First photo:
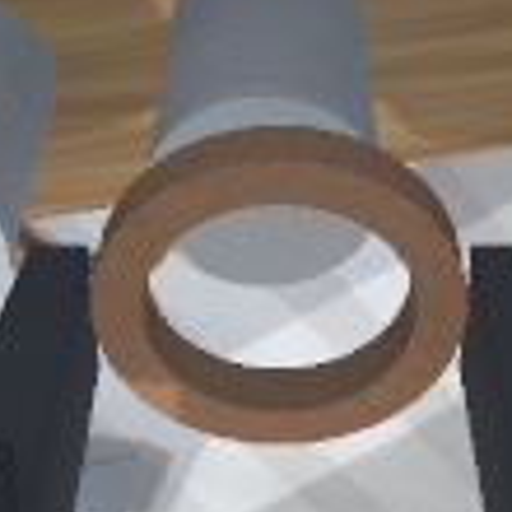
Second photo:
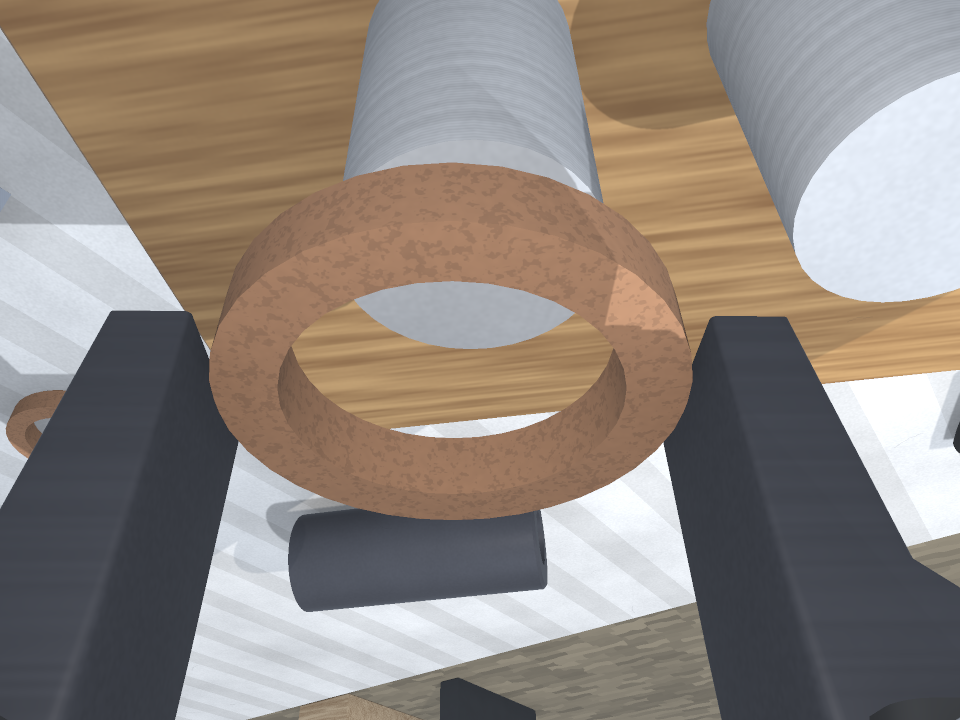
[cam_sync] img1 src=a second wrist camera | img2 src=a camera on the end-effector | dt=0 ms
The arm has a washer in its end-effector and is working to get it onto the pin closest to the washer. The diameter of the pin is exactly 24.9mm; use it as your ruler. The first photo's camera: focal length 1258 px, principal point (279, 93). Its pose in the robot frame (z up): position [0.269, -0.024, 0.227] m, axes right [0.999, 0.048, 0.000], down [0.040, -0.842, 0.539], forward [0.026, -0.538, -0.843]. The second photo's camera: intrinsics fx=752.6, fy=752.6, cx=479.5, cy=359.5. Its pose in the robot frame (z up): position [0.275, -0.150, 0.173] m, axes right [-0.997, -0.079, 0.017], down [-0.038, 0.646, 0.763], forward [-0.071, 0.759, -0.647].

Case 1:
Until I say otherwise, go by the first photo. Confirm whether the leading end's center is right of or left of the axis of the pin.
Right

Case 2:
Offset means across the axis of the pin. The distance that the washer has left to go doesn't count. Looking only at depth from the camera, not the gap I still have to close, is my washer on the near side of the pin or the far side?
It's on the far side.

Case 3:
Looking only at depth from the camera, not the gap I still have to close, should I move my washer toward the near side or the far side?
Toward the near side.

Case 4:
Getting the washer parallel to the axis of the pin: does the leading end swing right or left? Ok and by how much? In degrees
0 deg
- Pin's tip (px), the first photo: (263, 196)
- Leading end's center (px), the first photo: (279, 272)
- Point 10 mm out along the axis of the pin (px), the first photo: (262, 258)
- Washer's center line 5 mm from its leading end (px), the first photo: (279, 307)
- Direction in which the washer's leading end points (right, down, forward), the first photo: [0.00, -0.54, 0.84]
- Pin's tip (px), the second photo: (472, 258)
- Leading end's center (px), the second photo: (453, 346)
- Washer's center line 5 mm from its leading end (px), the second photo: (453, 396)
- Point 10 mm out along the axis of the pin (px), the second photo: (473, 341)
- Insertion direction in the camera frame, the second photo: [-0.02, -0.76, 0.65]
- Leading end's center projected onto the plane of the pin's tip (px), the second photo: (454, 252)
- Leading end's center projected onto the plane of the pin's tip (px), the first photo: (279, 202)
